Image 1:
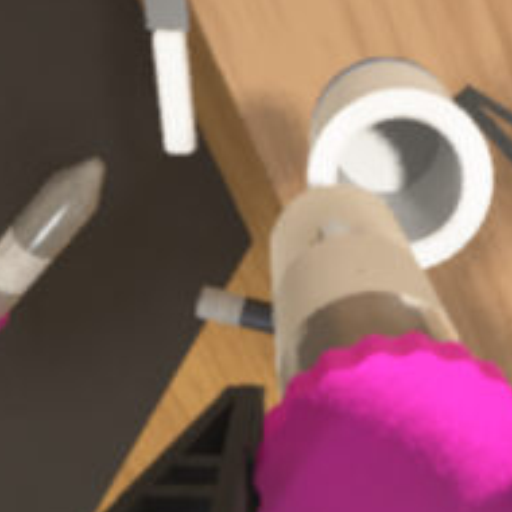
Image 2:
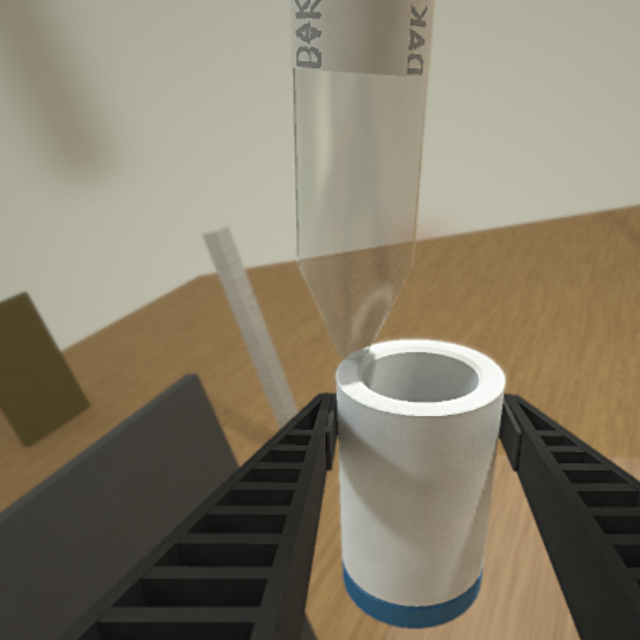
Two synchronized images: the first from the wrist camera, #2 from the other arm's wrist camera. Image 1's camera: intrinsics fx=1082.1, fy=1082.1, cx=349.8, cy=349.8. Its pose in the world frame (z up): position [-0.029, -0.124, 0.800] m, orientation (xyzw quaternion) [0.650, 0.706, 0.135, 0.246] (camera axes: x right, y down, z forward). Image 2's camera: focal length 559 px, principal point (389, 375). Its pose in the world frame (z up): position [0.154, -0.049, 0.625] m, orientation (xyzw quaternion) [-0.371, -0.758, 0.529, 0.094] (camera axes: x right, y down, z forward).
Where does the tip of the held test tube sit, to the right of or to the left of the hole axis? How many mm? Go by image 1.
left, 17 mm
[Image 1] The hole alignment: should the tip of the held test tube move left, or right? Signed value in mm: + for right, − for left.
17
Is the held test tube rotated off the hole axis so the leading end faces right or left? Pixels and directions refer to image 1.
left
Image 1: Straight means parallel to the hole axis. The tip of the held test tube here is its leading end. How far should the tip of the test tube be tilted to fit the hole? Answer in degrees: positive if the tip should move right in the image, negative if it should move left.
+3.5°
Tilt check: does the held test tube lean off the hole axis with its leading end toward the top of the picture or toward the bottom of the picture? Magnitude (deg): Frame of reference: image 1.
down, 0.1°
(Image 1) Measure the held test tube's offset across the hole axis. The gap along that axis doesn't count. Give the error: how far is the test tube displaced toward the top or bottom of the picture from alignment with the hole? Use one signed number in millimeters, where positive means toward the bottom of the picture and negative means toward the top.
+8 mm
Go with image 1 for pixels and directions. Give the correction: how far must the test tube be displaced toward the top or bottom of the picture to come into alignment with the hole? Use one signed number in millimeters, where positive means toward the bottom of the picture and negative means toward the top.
-8 mm
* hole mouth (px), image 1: (400, 183)
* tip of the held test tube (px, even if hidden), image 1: (329, 220)
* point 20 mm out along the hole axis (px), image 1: (406, 203)
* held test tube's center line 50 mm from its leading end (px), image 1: (346, 283)
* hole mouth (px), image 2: (420, 371)
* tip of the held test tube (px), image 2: (352, 354)
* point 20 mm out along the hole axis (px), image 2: (423, 298)
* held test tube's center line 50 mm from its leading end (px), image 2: (358, 156)
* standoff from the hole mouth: 2 mm
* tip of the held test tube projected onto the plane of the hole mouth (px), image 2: (352, 361)
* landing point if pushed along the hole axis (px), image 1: (329, 218)
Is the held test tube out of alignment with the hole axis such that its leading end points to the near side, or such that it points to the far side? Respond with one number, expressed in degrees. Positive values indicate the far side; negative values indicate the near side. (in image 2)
2.3
